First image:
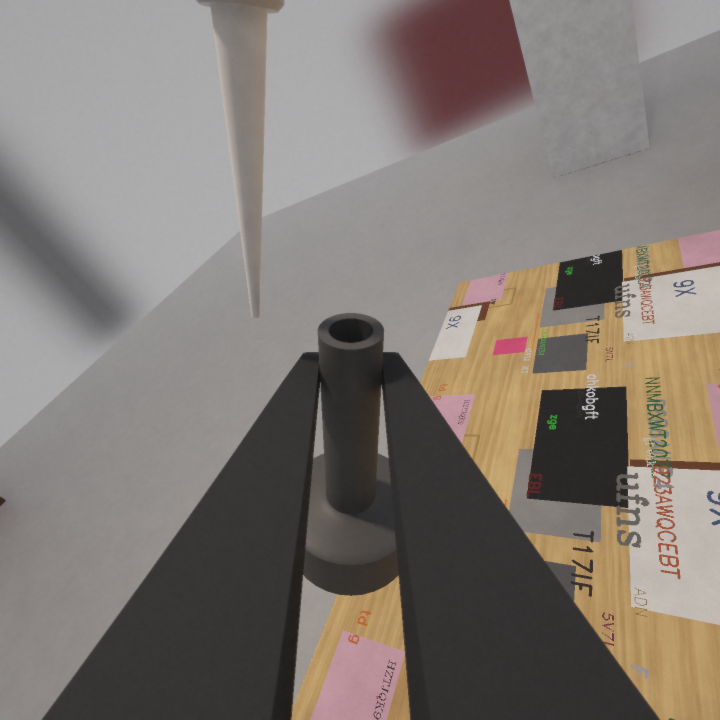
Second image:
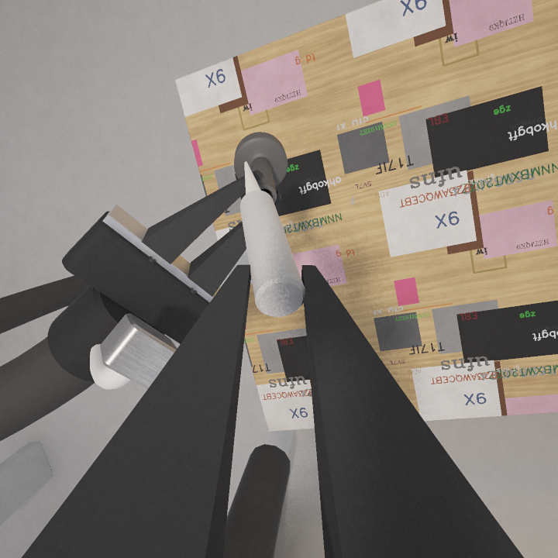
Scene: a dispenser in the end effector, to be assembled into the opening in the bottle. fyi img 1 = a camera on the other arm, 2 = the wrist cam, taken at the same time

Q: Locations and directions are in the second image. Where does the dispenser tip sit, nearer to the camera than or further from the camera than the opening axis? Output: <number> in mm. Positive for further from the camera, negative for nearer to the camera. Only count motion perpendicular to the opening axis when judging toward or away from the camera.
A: -19.9
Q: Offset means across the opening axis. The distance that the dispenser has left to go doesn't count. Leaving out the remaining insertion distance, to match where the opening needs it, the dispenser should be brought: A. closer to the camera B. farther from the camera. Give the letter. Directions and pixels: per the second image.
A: B
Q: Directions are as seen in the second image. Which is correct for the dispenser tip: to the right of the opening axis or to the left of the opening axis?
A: Left
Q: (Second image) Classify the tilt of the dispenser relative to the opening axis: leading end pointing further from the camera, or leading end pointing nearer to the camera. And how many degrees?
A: Nearer, 1°
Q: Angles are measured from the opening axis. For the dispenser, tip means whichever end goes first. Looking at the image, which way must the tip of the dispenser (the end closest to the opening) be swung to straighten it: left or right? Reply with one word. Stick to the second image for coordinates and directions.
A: right
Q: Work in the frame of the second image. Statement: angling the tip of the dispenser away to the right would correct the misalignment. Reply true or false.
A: true
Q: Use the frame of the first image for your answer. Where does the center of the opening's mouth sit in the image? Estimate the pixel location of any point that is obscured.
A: [350, 330]
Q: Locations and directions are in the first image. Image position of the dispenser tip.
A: [255, 316]
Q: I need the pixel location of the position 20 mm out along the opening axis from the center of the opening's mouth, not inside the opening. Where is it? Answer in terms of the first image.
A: [350, 240]
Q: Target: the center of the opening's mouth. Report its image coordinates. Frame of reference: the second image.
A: [264, 196]
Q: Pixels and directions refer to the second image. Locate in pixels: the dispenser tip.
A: [245, 163]
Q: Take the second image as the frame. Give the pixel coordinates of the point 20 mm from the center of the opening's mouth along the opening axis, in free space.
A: [266, 211]
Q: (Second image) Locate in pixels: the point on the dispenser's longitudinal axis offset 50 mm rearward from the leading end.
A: [255, 200]
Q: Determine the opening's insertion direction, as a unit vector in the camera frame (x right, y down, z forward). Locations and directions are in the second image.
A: [-0.06, -0.56, 0.82]
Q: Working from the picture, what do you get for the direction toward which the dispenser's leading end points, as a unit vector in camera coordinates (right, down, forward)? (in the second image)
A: [-0.14, -0.58, 0.81]
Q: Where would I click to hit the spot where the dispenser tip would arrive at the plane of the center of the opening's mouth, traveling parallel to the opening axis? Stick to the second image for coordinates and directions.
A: [245, 163]
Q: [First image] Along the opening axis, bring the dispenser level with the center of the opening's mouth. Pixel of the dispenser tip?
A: [255, 317]
